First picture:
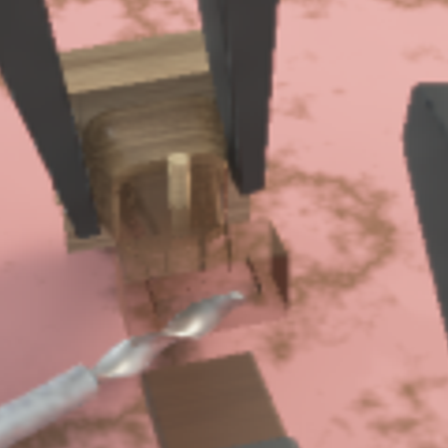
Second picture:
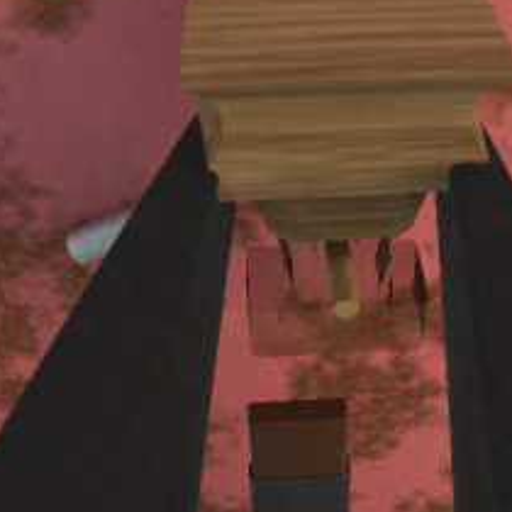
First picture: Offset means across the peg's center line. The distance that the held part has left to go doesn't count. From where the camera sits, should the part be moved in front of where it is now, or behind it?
in front

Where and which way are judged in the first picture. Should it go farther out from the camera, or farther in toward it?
Farther in toward the camera, 5.8 mm.

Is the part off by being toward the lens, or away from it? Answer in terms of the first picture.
Away from the lens, 5.8 mm.

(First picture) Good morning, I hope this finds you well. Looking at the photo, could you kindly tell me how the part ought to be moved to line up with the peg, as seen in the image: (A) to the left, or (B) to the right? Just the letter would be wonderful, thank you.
A
